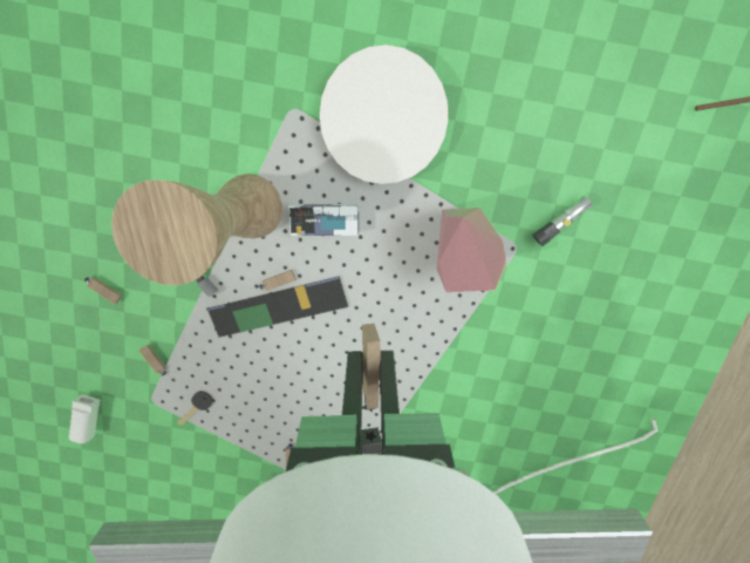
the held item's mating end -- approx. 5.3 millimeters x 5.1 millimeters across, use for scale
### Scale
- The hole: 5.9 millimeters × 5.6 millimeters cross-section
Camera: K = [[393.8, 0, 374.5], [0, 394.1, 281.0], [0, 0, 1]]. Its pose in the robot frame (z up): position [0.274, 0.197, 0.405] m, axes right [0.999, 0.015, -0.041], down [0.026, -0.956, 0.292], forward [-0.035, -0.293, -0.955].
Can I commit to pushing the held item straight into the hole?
Yes. It's lined up and straight, so slide it straight in.
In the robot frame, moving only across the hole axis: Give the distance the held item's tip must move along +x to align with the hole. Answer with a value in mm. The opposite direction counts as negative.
0.0
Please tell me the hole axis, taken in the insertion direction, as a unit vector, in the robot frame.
[0.00, -0.98, -0.19]
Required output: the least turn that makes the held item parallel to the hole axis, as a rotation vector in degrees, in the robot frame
[0, 0, 0]
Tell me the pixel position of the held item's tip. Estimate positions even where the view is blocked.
[370, 407]
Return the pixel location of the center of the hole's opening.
[370, 435]
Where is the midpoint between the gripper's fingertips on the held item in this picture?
[370, 359]
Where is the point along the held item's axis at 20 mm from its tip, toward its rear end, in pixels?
[370, 368]
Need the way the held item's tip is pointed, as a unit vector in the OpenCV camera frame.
[-0.01, 0.88, 0.47]
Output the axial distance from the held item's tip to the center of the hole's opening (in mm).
16.1
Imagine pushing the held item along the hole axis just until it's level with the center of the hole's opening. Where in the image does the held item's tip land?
[370, 436]
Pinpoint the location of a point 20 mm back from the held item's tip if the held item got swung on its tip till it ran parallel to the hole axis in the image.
[370, 368]
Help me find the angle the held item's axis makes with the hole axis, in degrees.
0
